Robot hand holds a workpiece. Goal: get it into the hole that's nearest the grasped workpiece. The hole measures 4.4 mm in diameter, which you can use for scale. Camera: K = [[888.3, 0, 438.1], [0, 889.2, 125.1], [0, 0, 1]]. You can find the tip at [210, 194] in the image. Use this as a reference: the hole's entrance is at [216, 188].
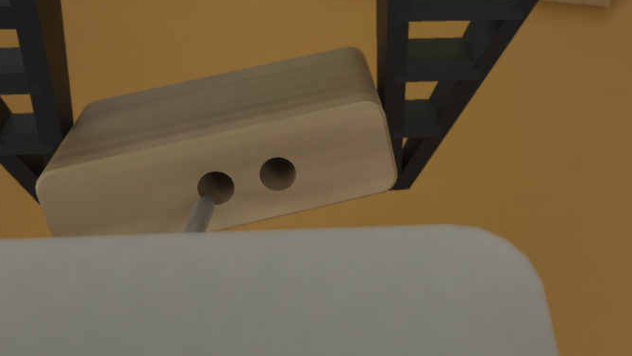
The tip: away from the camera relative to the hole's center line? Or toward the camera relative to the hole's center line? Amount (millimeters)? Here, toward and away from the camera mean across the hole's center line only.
away, 0.9 mm

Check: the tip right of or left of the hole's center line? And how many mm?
left, 0.6 mm

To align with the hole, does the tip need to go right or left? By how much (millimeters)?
right, 0.6 mm

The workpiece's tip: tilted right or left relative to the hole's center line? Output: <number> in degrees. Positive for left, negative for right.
-5.3

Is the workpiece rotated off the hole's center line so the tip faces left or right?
right

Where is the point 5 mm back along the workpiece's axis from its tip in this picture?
[202, 212]

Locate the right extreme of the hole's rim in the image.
[234, 190]

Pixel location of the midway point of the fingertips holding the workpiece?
[184, 291]

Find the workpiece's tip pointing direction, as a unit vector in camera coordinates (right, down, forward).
[-0.07, -0.33, 0.94]

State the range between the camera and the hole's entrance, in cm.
11.0 cm

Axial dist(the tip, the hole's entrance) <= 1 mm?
yes

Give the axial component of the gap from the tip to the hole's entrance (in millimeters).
0.2 mm

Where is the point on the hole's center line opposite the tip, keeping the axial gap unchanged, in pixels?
[215, 188]

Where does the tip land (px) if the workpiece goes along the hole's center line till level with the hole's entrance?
[210, 193]

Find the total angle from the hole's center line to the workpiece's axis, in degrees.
5.4 degrees
